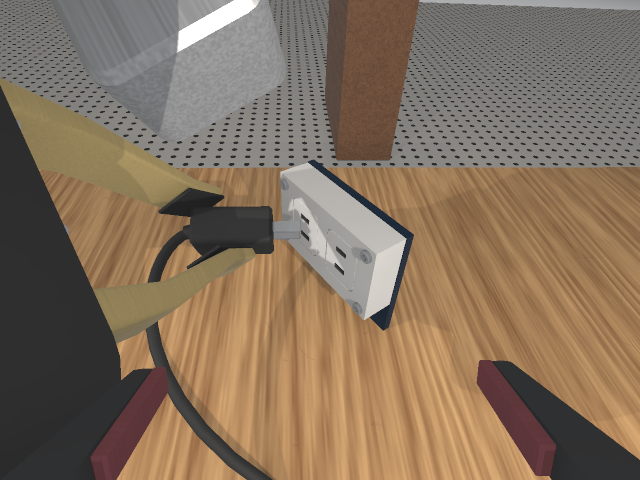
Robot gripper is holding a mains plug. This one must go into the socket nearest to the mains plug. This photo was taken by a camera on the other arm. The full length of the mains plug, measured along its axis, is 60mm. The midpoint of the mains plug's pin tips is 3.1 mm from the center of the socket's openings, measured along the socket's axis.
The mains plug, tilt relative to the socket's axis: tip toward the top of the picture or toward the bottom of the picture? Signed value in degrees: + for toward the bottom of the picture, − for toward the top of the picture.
23
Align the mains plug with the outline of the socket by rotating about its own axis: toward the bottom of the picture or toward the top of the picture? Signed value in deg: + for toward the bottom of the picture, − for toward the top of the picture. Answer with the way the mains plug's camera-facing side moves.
-30
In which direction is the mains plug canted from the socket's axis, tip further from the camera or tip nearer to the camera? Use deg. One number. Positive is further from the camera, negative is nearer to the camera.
-22
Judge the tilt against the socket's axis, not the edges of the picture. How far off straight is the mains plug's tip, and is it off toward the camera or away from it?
22°, toward the camera
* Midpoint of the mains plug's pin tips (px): (300, 230)
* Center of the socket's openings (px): (305, 227)
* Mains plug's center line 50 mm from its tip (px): (213, 231)
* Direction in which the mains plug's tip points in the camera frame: [0.99, -0.02, 0.11]
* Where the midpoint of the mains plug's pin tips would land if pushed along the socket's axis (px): (304, 228)
